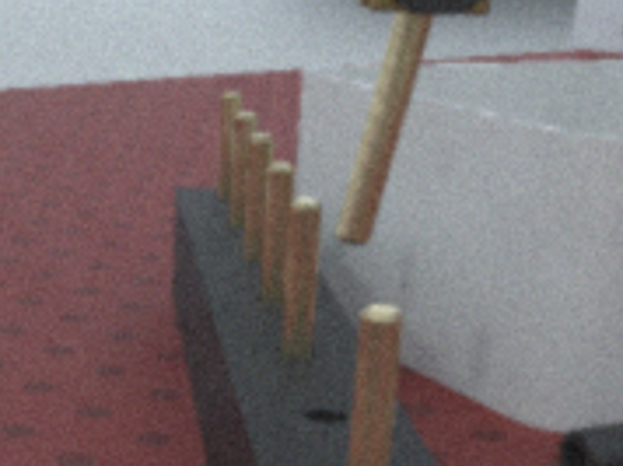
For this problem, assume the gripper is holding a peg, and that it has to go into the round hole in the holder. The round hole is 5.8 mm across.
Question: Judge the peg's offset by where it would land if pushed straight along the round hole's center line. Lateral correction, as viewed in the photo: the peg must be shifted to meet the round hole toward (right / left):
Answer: Left
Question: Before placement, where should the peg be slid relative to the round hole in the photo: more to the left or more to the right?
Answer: It should be slid more to the left.
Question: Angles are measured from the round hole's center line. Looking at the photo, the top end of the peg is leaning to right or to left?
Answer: right
